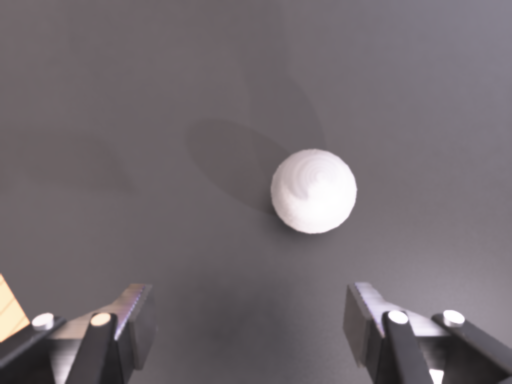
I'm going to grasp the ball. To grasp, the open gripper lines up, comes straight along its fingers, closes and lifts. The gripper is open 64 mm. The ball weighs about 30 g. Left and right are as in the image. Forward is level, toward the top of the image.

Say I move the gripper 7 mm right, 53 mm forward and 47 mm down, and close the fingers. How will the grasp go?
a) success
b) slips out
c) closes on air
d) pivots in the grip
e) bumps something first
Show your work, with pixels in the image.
Open fingertips: [203, 196] and [323, 196]
Their height above the table: 27 mm
Way in: a finger hits the ball at [332, 204].
Answer: e

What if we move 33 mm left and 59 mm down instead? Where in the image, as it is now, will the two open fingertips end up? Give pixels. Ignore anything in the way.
[123, 301] and [247, 300]

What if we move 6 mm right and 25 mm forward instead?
[179, 234] and [355, 233]

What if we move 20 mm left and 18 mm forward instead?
[104, 253] and [285, 252]

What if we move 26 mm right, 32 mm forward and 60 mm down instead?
[239, 240] and [354, 240]
